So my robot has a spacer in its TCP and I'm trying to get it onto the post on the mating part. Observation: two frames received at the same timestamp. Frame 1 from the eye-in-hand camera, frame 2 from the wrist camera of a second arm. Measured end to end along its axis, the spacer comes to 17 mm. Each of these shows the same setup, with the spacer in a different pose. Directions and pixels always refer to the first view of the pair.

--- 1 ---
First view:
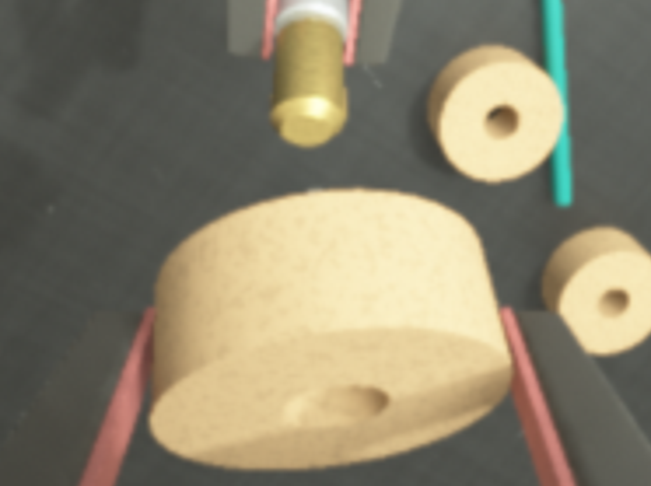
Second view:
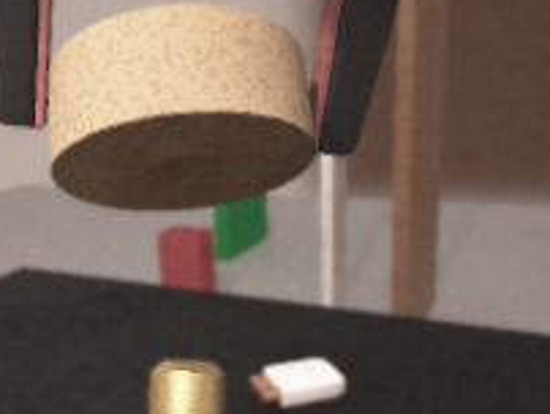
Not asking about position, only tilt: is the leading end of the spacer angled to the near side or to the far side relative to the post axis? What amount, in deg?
Far side, 0.3°
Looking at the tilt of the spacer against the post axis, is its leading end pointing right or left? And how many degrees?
Left, 6.9°
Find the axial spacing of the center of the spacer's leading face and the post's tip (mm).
31 mm

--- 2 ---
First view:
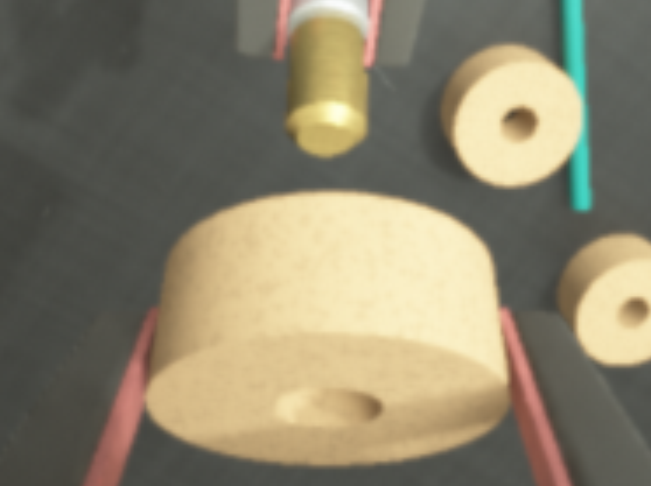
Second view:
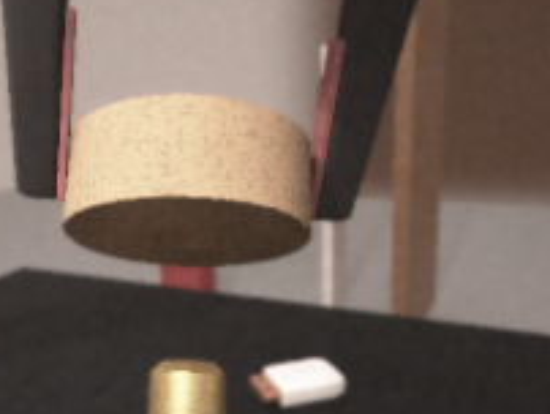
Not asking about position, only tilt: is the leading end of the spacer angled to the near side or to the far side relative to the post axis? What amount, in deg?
0.0°
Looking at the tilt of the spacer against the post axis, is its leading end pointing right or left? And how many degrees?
0.0°
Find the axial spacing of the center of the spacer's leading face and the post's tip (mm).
22 mm

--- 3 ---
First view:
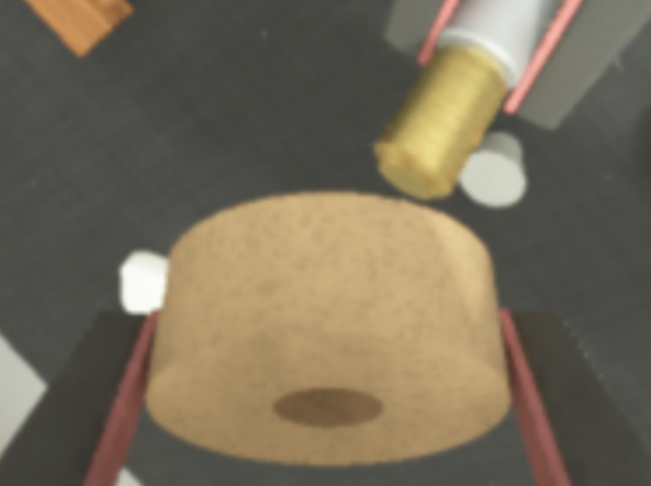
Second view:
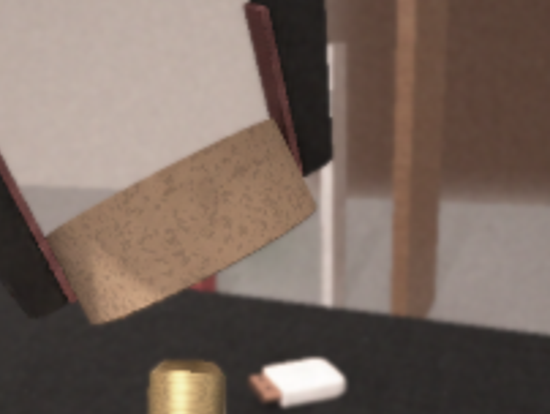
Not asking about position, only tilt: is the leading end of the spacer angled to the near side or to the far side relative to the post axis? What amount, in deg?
Far side, 20.2°
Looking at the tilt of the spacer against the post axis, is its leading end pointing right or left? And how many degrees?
Left, 28.8°
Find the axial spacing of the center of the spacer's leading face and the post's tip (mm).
17 mm

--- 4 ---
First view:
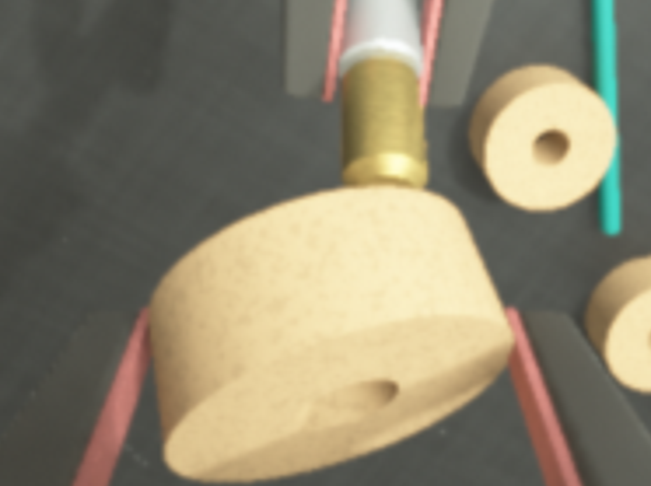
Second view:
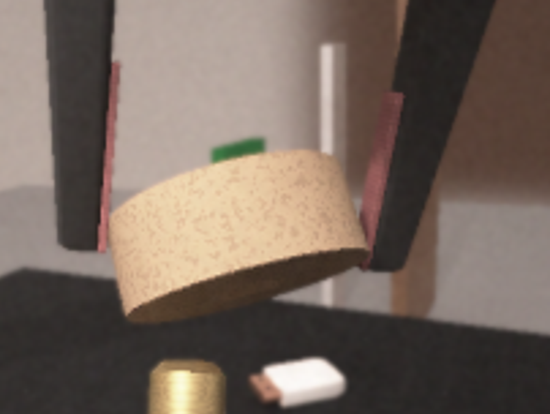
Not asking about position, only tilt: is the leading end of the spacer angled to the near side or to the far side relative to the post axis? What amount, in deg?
Near side, 1.1°
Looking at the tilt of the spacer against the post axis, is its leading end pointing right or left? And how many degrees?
Left, 16.1°
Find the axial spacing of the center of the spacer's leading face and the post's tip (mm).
13 mm
